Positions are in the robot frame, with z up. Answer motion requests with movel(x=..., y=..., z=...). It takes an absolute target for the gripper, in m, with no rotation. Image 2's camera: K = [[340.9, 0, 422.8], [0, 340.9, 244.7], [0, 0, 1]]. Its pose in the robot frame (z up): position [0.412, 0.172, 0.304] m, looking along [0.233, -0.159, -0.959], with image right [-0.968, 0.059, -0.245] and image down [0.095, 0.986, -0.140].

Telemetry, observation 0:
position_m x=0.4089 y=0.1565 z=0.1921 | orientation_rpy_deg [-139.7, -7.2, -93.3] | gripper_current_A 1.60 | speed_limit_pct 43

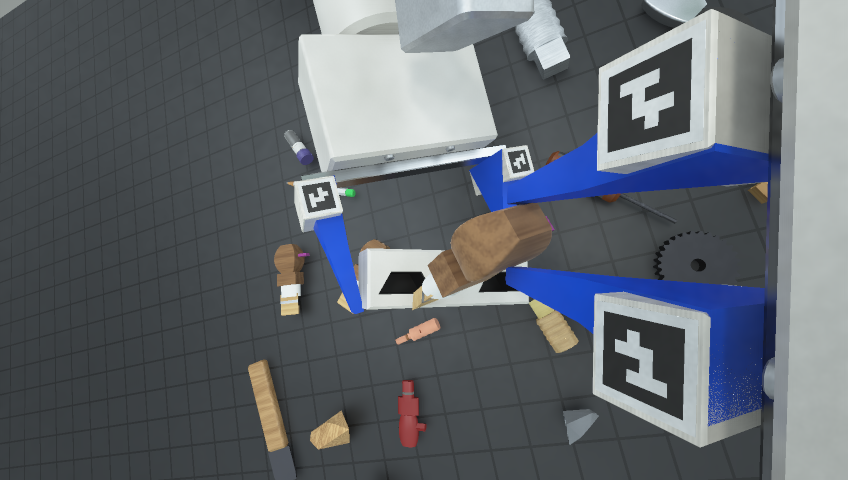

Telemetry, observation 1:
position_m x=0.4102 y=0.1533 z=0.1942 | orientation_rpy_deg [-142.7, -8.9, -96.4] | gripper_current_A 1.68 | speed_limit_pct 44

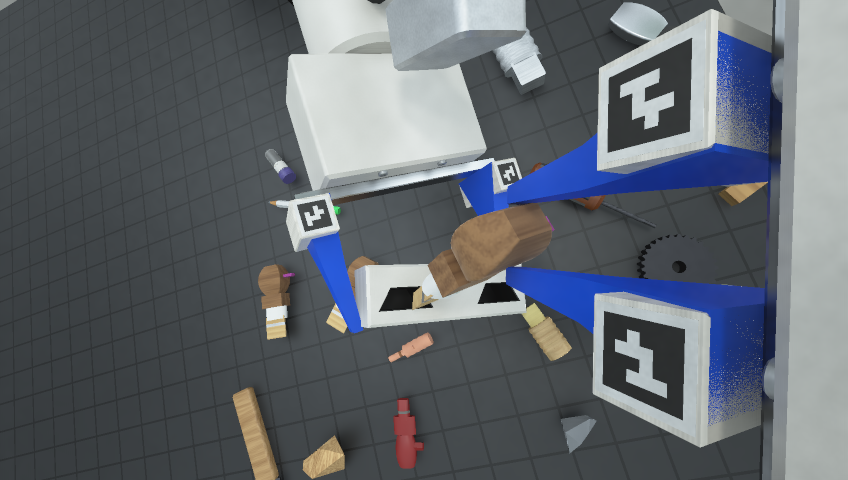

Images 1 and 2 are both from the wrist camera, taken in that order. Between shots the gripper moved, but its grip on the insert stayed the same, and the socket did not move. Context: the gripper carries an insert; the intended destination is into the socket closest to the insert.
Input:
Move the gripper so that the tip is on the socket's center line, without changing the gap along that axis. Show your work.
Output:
Now at x=0.4102 y=0.1533 z=0.1942
Move by x=0.0073 y=0.0004 z=0.0056
x: 0.4102 + 0.0073 = 0.4175
y: 0.1533 + 0.0004 = 0.1537
z: 0.1942 + 0.0056 = 0.1998
=> movel(x=0.4175, y=0.1537, z=0.1998)
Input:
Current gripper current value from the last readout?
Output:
1.68 A
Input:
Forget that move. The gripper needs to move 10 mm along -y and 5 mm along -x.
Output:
movel(x=0.4052, y=0.1433, z=0.1942)
